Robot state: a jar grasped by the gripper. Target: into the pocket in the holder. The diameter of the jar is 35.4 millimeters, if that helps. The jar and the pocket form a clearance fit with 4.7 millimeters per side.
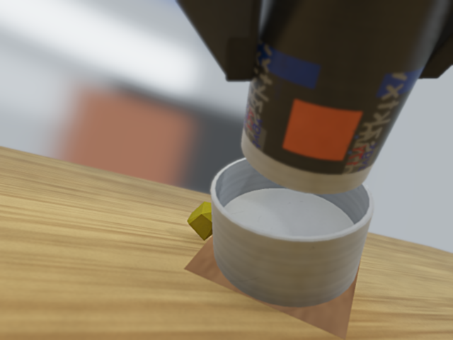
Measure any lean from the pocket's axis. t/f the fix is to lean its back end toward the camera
false
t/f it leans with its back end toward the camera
true
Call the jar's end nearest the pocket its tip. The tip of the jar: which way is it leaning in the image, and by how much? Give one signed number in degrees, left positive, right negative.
8°
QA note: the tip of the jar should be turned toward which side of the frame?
Right
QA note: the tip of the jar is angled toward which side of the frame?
Left
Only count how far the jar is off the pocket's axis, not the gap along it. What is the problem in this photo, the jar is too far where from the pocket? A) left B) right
B
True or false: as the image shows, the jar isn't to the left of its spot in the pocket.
True
